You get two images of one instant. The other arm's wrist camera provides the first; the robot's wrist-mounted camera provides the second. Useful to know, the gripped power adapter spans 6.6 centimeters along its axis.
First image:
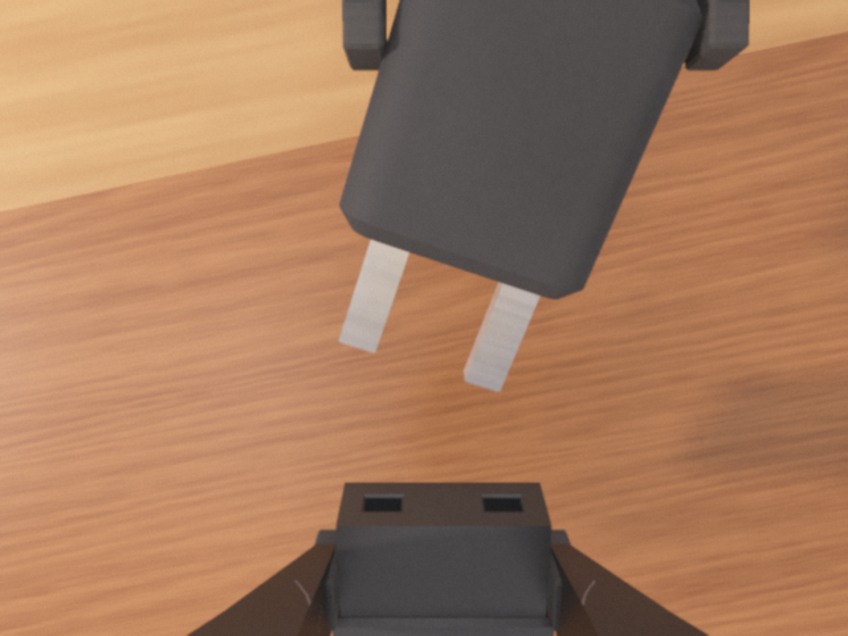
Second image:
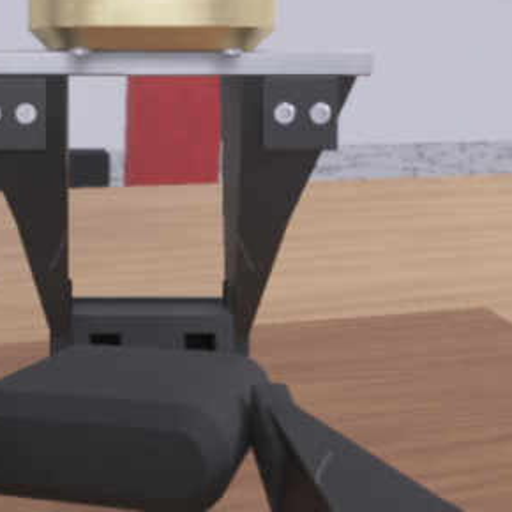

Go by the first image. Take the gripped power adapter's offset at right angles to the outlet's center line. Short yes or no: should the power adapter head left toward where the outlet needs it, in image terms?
No
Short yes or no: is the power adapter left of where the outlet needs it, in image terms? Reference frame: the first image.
Yes
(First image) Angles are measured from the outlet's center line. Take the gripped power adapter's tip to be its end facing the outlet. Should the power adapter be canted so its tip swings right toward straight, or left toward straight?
Right
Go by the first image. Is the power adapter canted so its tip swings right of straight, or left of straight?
Left
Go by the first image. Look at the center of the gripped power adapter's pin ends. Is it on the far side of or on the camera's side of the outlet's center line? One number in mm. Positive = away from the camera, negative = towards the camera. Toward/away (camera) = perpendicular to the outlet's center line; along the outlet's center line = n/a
0
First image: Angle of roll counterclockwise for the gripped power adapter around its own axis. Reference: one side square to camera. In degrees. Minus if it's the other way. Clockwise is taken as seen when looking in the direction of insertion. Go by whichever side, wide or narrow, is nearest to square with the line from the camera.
7
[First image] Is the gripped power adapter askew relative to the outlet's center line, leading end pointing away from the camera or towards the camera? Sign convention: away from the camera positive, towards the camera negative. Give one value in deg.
0
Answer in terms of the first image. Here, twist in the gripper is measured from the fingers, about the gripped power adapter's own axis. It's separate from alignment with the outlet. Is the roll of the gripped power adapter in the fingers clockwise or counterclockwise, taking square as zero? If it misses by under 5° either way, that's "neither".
neither
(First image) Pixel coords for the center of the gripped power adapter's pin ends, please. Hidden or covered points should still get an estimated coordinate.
(419, 364)
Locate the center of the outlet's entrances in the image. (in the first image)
(443, 503)
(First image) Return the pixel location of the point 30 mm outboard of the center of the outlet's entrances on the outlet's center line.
(444, 351)
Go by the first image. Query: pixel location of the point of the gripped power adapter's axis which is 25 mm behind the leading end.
(470, 226)
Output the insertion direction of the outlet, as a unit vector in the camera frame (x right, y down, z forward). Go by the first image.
[0.00, 0.94, 0.34]
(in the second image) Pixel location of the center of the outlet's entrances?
(152, 344)
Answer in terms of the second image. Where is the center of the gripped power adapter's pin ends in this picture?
(183, 367)
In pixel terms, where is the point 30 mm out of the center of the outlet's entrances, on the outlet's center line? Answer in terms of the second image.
(164, 369)
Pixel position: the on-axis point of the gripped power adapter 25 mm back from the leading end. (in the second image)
(152, 392)
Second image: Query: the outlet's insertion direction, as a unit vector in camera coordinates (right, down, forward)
[-0.01, 0.11, 0.99]
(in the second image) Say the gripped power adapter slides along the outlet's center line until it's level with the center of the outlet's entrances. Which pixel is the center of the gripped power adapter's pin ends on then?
(170, 344)
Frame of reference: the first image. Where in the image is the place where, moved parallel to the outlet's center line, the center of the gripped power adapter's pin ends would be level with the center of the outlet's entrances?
(420, 503)
